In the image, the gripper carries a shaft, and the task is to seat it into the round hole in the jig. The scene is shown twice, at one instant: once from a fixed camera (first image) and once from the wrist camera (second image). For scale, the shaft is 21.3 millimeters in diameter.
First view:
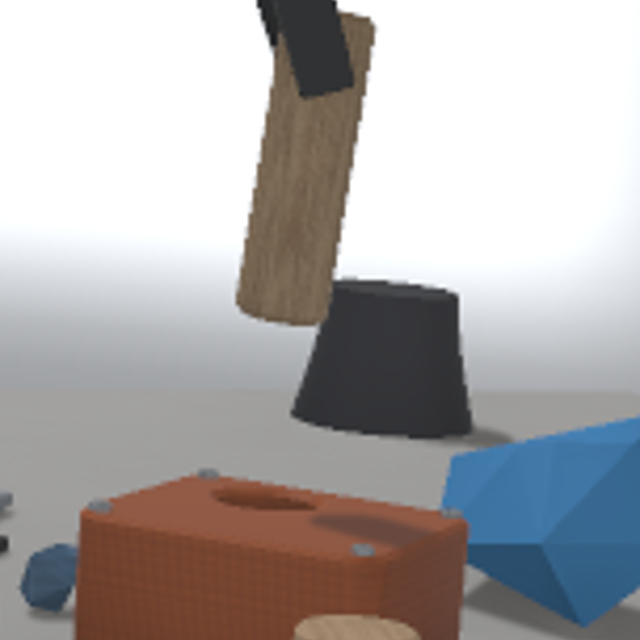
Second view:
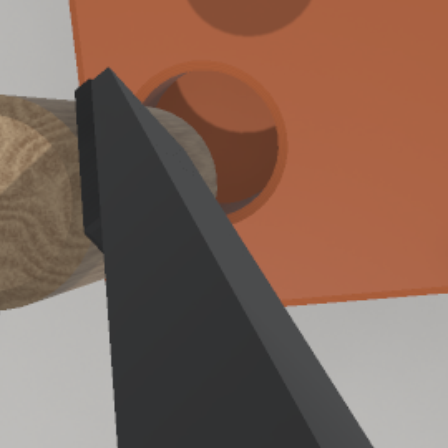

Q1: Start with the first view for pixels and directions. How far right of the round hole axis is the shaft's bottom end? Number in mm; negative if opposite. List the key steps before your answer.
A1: Tip at [279, 318], round hole at [267, 499]
Gap along the axis ≈ 42.6 mm
Pushed straight in, it lands at [266, 496]
Its miss has a component of 1.2 px left
Scale that way ≈ 4.32 px/mm
Offset = 1.2 / 4.32 = 0.3 mm
=> -0.3
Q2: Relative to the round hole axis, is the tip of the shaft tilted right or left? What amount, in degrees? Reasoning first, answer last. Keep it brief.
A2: Tip at [279, 318]
50 mm back along its center line: [315, 106]
If it were straight, that would be at [295, 103]
The difference has a component of 20.2 px right
At about 4.46 px/mm, that's 20.2 / 4.46 = 4.5 mm
Its rear end leans asin(4.5 / 50) = 5° that way, so its tip points left
=> left, 5 degrees
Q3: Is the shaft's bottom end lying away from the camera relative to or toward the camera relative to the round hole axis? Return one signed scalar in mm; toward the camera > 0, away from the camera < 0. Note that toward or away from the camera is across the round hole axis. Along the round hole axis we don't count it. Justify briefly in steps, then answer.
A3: Tip at [279, 318], round hole at [267, 499]
Gap along the axis ≈ 42.6 mm
Pushed straight in, it lands at [266, 496]
Its miss has a component of 2.4 px away from the camera
Scale that way ≈ 0.81 px/mm
Offset = 2.4 / 0.81 = 3.0 mm
=> -3.0
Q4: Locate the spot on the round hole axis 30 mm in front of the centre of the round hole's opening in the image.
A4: [276, 373]
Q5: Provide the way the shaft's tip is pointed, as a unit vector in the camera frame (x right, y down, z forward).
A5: [-0.21, 0.96, 0.21]
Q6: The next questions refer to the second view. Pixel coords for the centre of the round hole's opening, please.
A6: [202, 144]
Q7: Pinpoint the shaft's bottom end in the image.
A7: [143, 183]
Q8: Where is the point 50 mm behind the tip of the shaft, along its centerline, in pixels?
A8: [47, 195]
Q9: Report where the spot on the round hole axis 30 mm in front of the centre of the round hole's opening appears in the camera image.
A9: [174, 162]
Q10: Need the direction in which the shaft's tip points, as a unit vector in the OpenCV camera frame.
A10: [0.27, 0.04, 0.96]
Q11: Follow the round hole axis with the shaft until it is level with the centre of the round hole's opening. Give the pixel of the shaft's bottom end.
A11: [188, 155]
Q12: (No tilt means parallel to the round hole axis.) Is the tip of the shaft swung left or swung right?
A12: It's swung right.
